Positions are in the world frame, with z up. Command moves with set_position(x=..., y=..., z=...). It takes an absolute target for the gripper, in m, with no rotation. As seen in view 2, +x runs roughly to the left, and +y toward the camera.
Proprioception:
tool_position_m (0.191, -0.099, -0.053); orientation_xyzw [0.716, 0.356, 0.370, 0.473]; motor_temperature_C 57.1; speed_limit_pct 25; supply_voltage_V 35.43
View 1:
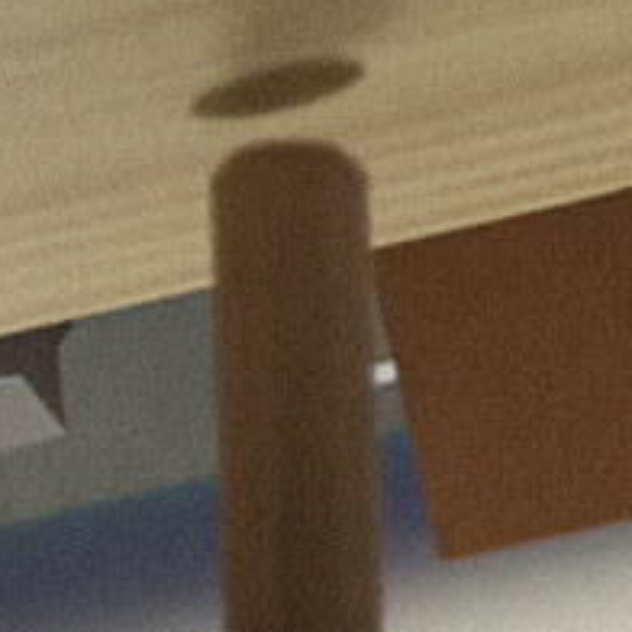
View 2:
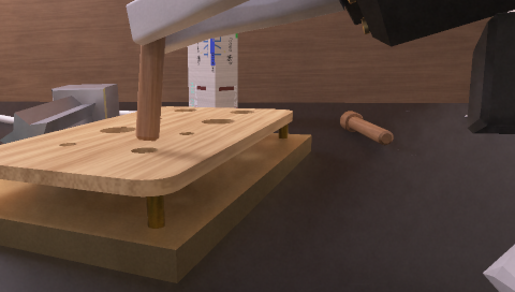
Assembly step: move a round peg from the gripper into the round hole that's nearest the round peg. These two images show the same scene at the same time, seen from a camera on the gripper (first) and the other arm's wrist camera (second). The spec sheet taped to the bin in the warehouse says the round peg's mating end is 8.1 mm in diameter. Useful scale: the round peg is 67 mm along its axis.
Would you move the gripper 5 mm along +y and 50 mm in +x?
set_position(x=0.241, y=-0.094, z=-0.053)

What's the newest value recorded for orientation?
[0.716, 0.356, 0.370, 0.473]
